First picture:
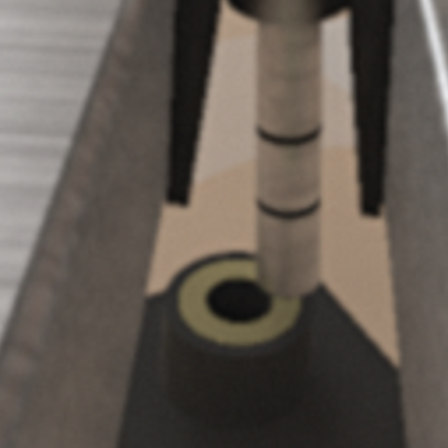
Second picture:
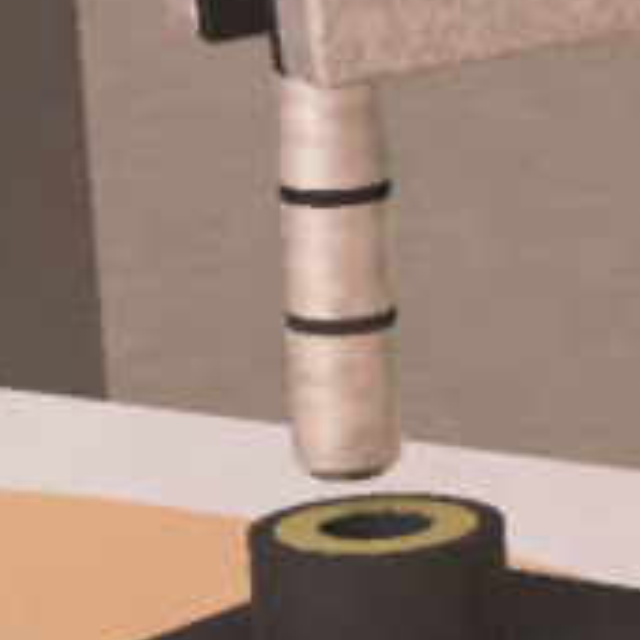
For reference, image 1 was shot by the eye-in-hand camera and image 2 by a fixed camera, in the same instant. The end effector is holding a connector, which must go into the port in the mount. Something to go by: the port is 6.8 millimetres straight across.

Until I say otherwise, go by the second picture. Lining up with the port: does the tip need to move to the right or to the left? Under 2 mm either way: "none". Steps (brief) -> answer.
Tip at [348, 471], port at [375, 525]
Gap along the axis ≈ 2.2 mm
Pushed straight in, it lands at [350, 507]
Its miss has a component of 23.9 px to the left
Scale that way ≈ 17.23 px/mm
Offset = 23.9 / 17.23 = 1.4 mm
Answer: none
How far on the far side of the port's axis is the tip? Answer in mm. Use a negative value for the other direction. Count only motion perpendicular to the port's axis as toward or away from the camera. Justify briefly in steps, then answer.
The second picture: tip at [348, 471], port at [375, 525]
The first picture: tip at [288, 283], port at [239, 300]
Let g be the gap along the axis, d the offset away from the second picture's camera, and s the offset to the right in the second picture
s ≈ -1.4 mm
In the second picture it looks 3.3 mm out along the axis: 0.97 g + 0.26 d = 3.3
In the first picture it looks 4.7 mm across the axis (right is positive): 0.94 d - 0.33 s = 4.7
Solving: g = 2.2 mm, d = 4.5 mm
Answer: 4.5
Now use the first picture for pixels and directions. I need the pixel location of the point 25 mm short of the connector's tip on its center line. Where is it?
[289, 44]
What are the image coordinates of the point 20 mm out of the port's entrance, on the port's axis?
[247, 112]
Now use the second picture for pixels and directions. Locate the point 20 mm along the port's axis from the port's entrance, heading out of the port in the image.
[356, 183]
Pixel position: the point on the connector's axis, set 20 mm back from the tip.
[332, 134]
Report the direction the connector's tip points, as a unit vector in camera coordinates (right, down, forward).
[0.05, 0.93, 0.37]
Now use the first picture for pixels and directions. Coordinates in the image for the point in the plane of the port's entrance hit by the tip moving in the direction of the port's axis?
[287, 303]
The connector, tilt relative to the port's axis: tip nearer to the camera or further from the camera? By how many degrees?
0 degrees
